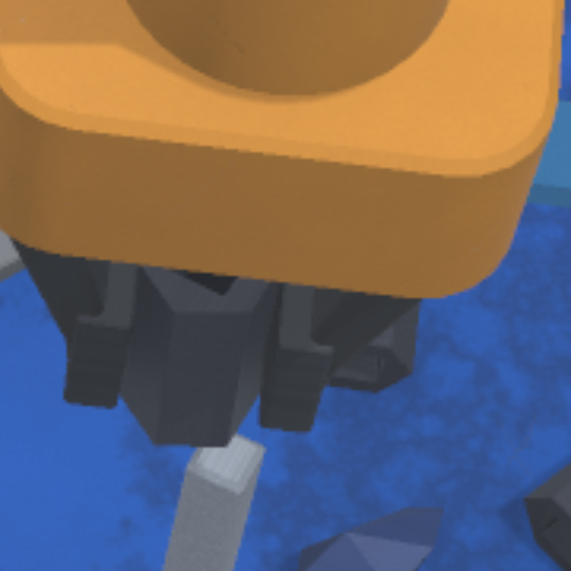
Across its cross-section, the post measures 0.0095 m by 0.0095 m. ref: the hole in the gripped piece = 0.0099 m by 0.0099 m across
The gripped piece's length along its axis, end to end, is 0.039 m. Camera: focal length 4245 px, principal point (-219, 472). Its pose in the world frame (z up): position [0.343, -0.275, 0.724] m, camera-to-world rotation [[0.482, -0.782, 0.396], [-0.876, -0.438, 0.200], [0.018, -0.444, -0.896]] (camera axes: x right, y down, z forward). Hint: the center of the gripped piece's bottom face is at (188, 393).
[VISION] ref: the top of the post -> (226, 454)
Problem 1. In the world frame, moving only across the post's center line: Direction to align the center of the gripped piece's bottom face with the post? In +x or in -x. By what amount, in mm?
+x, 2.8 mm
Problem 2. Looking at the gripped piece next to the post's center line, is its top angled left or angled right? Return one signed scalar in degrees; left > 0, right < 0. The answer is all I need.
2
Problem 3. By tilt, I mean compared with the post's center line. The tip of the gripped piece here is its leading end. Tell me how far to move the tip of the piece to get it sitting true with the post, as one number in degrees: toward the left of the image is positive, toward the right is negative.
2°
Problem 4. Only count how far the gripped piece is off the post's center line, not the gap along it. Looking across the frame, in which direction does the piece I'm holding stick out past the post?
To the left.
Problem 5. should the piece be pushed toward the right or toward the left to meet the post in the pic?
toward the right
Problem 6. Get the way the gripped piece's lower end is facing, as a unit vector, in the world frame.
[-0.03, -0.04, -1.00]
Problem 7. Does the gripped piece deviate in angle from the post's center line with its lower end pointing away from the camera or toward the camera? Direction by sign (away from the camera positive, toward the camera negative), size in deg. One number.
-2
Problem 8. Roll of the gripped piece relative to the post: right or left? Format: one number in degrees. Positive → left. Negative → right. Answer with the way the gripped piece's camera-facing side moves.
2
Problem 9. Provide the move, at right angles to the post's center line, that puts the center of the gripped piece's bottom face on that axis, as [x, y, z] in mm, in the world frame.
[2.8, -7.4, 0.0]
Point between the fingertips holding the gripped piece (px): (193, 354)
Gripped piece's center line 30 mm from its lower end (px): (204, 289)
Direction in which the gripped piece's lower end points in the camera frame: [0.01, 0.49, 0.87]
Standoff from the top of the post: 18.5 mm
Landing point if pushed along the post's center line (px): (176, 448)
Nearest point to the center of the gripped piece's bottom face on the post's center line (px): (240, 400)
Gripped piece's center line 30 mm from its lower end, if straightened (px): (210, 298)
